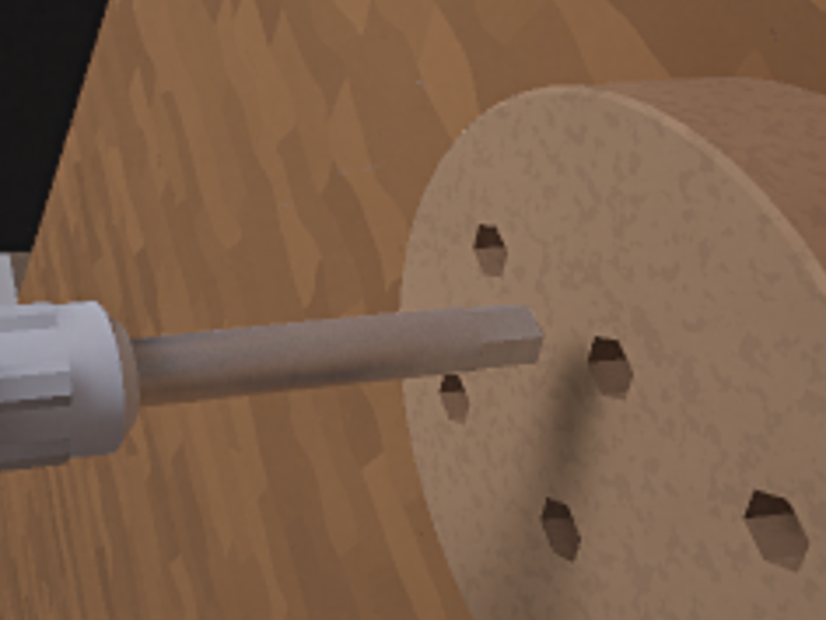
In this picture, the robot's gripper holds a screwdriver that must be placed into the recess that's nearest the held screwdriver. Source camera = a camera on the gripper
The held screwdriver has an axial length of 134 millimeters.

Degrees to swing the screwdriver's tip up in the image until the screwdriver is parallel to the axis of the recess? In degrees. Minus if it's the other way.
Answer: -1
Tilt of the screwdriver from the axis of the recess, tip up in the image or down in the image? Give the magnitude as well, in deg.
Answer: 1° up
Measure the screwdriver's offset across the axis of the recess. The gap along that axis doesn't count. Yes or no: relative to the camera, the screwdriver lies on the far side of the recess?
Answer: Yes
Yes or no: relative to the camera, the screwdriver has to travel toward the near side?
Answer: Yes
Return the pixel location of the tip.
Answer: (526, 332)
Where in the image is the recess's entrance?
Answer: (609, 368)
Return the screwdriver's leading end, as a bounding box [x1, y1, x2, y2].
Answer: [509, 307, 543, 358]
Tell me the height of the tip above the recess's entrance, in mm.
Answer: 10.3
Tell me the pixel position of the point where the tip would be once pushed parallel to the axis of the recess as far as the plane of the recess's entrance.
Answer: (590, 326)
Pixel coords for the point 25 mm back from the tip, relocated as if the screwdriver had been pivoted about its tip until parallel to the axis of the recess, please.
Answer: (365, 347)
